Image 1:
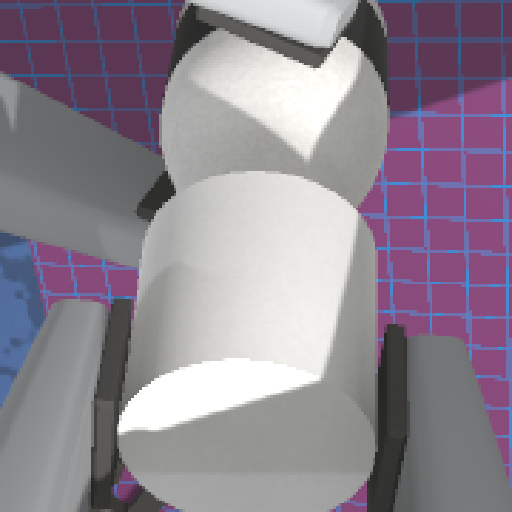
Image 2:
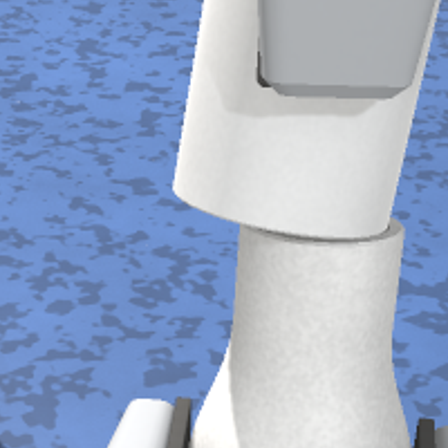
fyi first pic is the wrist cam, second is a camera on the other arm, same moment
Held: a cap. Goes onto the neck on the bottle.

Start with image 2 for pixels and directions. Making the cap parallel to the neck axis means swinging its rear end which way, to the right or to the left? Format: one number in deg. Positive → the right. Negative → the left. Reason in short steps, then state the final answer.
Leading end at (279,207)
10 mm back along its center line: (295,125)
If it were straight, that would be at (286,124)
The difference has a component of 9.5 px to the right
At about 8.49 px/mm, that's 9.5 / 8.49 = 1.1 mm
Its rear end leans asin(1.1 / 10) = 6° that way, so its leading end points to the left
=> -6

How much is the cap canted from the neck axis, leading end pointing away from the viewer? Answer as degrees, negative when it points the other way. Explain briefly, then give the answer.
If it were straight, the cap would be seen about 76° from end-on
It's seen about 78° from end-on
Its rear end leans 78 - 76 = 2° away from the viewer, so its leading end points toward the viewer
=> -2

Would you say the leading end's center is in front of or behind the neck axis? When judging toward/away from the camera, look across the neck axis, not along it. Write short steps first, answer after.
Image 2: leading end at (279,207), neck at (322,220)
Image 1: leading end at (259,257), neck at (259,286)
Let g be the gap along the axis, d the offset away from image 2's camera, and s the offset to the right in image 2
s ≈ -5.3 mm
In image 2 it looks 1.2 mm out along the axis: 0.97 g + 0.25 d = 1.2
In image 1 it looks -0.4 mm across the axis (right is positive): 0.98 d - 0.21 s = -0.4
Solving: g = 1.6 mm, d = -1.5 mm
=> in front
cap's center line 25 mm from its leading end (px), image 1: (247,424)
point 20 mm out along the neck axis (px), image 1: (250,401)
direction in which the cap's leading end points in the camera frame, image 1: [0.13, -0.72, 0.68]
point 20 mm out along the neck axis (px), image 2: (338,52)
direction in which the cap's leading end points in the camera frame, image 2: [-0.15, 0.91, 0.39]
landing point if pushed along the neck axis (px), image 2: (278,221)
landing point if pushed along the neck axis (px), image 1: (259,248)
